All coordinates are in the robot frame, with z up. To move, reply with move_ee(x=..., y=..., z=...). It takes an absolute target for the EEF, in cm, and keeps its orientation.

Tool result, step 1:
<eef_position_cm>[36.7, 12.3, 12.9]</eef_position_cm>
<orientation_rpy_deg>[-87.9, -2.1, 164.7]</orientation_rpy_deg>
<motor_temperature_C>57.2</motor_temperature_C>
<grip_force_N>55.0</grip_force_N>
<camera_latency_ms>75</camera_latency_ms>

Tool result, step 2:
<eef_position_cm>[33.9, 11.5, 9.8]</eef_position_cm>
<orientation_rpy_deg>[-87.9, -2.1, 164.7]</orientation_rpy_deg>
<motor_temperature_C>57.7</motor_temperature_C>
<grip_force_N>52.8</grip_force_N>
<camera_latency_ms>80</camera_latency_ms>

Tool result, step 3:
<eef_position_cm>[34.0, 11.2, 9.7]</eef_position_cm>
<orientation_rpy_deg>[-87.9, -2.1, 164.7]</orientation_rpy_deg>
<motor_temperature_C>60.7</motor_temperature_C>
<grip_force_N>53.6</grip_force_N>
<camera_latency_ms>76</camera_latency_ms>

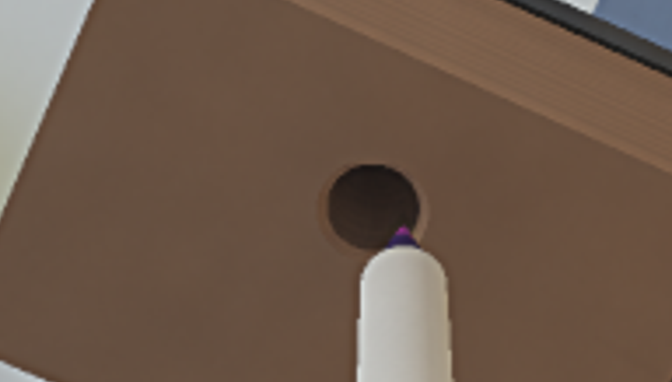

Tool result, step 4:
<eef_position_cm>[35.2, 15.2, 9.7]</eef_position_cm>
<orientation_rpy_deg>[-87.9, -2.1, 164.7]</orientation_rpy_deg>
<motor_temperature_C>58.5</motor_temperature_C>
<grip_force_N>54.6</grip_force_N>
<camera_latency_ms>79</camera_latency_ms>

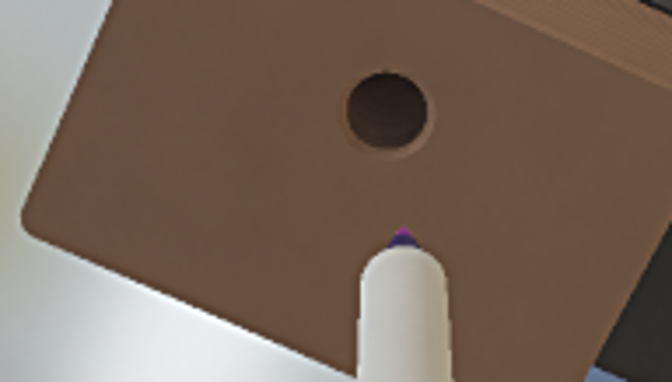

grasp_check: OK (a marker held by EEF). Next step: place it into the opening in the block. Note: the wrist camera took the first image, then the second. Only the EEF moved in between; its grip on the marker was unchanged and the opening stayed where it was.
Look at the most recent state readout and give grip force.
54.6 N
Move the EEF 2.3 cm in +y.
move_ee(x=35.2, y=17.5, z=9.7)
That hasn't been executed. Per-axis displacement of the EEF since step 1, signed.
[-1.5, 2.9, -3.2]
